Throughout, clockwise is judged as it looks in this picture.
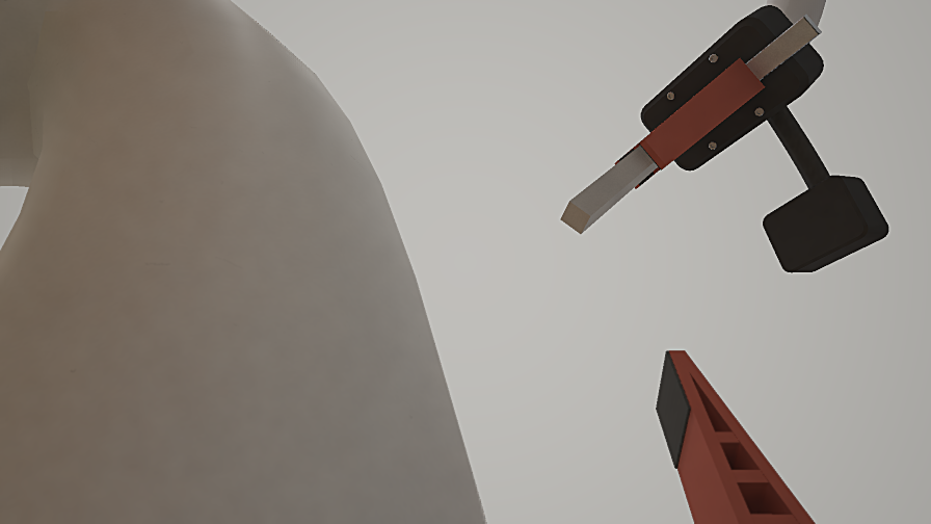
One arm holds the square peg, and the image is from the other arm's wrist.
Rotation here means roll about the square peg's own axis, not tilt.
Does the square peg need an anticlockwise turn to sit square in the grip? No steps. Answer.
no

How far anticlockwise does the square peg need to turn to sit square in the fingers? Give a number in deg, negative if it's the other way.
-19.1
